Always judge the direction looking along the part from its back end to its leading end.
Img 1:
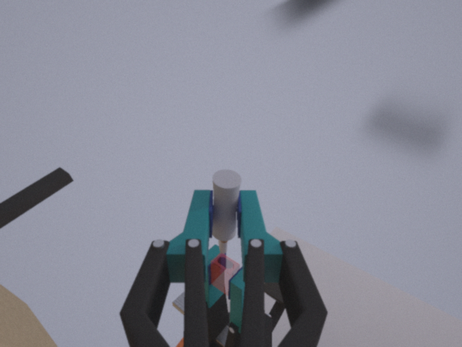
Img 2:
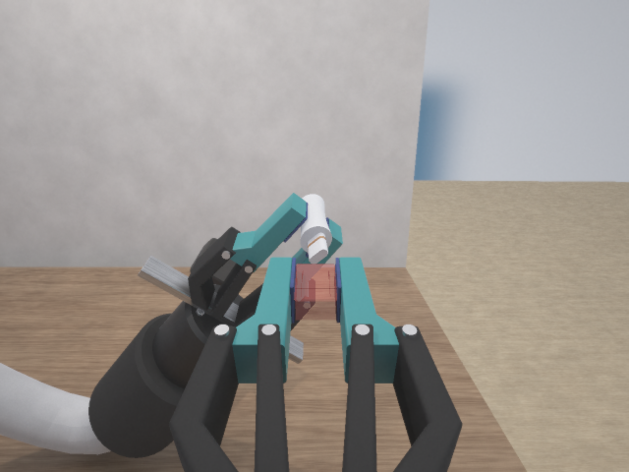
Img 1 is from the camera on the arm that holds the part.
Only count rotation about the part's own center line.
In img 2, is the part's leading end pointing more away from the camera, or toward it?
toward
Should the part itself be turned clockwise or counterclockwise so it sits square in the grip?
clockwise
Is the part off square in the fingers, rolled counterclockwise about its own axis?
yes
